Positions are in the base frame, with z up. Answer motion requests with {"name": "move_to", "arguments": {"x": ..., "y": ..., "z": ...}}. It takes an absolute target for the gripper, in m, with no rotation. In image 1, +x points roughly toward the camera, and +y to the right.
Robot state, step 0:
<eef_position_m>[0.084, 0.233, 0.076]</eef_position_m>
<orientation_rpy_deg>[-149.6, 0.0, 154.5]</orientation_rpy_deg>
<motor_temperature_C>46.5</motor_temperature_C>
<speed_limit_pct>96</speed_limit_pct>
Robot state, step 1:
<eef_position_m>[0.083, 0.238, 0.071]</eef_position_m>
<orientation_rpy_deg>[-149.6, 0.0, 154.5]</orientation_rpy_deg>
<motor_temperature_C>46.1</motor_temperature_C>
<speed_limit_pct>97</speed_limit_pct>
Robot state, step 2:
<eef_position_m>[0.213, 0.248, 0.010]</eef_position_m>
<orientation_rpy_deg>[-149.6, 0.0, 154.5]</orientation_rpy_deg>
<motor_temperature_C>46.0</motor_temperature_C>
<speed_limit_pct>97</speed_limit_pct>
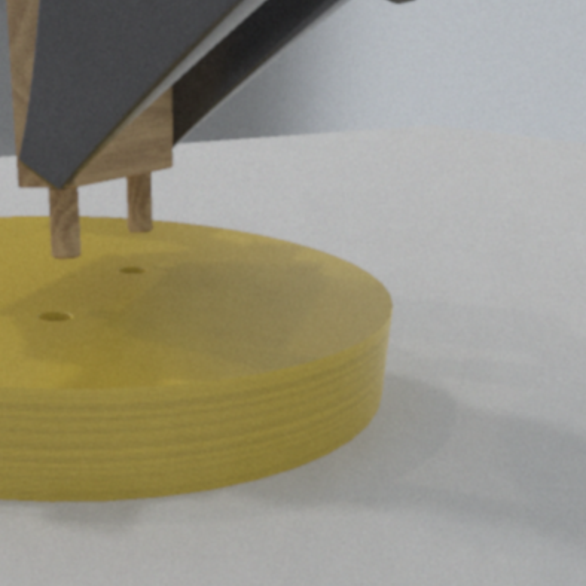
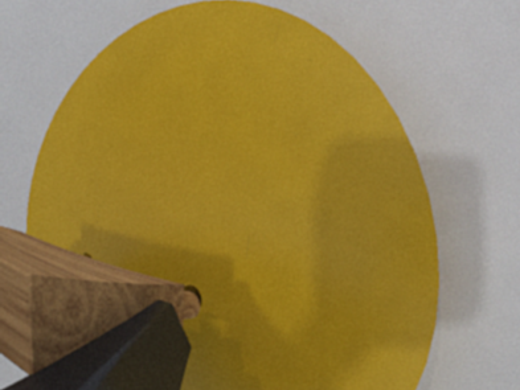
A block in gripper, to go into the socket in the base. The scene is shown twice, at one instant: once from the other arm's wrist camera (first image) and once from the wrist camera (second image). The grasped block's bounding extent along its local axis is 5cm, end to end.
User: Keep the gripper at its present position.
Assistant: {"name": "move_to", "arguments": {"x": 0.213, "y": 0.248, "z": 0.010}}
